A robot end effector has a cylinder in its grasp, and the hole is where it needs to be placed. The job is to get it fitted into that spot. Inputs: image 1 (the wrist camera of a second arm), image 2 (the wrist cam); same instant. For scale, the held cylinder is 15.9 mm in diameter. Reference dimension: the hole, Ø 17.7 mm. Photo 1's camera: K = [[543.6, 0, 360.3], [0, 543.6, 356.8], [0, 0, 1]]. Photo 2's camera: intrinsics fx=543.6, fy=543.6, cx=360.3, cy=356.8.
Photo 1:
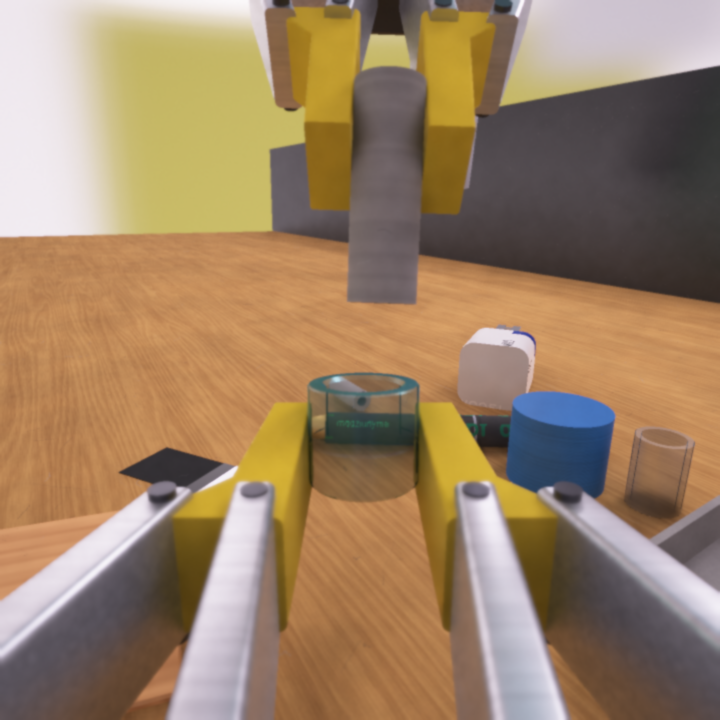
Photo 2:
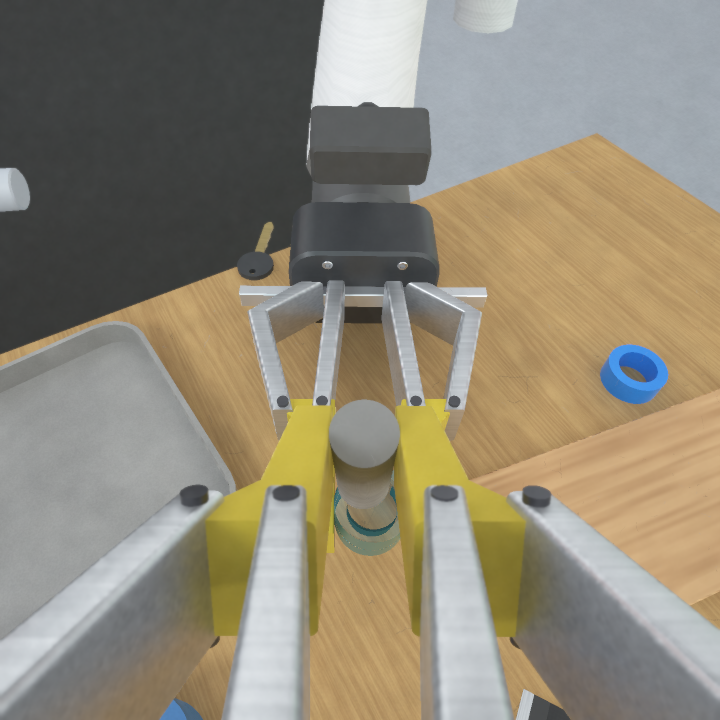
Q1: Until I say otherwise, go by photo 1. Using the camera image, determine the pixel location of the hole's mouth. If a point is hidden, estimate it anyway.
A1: (363, 382)
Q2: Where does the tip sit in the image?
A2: (381, 303)
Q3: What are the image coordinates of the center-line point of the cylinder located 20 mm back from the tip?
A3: (385, 213)
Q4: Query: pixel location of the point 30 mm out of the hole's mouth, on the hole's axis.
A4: (362, 252)
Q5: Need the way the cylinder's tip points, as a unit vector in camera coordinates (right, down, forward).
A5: [-0.04, 1.00, 0.09]
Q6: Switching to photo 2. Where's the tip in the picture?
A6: (363, 482)
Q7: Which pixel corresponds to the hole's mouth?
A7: (373, 501)
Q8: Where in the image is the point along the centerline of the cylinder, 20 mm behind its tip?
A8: (363, 465)
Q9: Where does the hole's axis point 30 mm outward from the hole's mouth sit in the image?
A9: (379, 473)
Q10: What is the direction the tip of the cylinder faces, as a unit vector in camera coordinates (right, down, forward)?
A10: [0.00, 0.44, 0.90]
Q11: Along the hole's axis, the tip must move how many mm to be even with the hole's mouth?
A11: 18.7 mm
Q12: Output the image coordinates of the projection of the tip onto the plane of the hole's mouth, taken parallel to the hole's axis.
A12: (361, 499)
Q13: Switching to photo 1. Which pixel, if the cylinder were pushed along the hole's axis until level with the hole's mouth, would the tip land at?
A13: (381, 383)
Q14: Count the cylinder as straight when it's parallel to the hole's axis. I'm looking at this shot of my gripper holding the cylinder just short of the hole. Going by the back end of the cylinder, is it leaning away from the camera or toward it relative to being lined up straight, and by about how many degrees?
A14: Away from the camera, 4°
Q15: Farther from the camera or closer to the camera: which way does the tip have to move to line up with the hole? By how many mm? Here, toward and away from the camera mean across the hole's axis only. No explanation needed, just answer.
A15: 0.7 mm farther
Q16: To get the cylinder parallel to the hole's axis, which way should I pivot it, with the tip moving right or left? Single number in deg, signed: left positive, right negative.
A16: -2
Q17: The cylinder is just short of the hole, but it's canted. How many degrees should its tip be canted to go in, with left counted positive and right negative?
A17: -2°
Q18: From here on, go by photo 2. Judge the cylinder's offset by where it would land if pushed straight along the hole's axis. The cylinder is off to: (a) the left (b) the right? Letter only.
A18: a
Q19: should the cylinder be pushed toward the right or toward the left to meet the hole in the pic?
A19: toward the right
